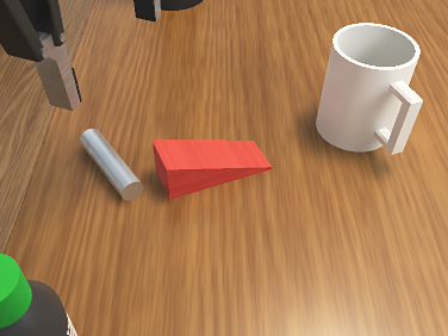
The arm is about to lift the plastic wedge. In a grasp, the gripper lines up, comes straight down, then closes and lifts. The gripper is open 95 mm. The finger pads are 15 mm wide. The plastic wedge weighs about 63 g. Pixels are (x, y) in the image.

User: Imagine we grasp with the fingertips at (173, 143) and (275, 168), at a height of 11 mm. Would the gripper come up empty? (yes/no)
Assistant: yes
